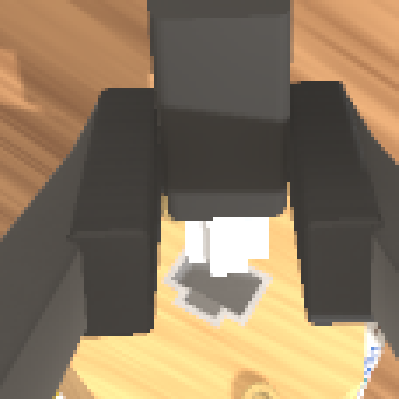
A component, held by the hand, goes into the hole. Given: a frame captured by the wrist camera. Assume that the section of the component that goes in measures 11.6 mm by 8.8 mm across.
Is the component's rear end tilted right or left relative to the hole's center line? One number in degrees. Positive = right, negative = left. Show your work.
Tip at x=228, y=242
50 mm back along its center line: x=220, y=7
If it were straight, that would be at x=267, y=28
The difference has a component of 51.0 px left
At about 8.68 px/mm, that's 51.0 / 8.68 = 5.9 mm
Its rear end leans asin(5.9 / 50) = 7° that way, so its tip points right
Final answer: -7
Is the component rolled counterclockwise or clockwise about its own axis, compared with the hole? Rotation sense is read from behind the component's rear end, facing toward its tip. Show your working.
Across its tip, its midline runs from x=188, y=243 to x=267, y=240
Matched to the hole, that would run from x=193, y=226 to x=262, y=257
So it's rolled about 30° counterclockwise
Final answer: Counterclockwise
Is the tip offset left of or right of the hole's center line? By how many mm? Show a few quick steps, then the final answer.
Tip at x=228, y=242, hole at x=218, y=279
Gap along the axis ≈ 13.5 mm
Pushed straight in, it lands at x=220, y=284
Its miss has a component of 2.9 px right
Scale that way ≈ 6.4 px/mm
Offset = 2.9 / 6.4 = 0.5 mm
Final answer: Right, 0.5 mm
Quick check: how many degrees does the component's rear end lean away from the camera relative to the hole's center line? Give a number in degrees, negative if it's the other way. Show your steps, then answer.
Tip at x=228, y=242
50 mm back along its center line: x=220, y=7
If it were straight, that would be at x=267, y=28
The difference has a component of 15.1 px away from the camera
At about 6.63 px/mm, that's 15.1 / 6.63 = 2.3 mm
Its rear end leans asin(2.3 / 50) = 3° that way, so its tip points toward the camera
Final answer: +3
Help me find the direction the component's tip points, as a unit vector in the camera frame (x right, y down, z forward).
[-0.04, 0.67, 0.74]
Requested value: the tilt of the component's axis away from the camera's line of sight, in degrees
33°
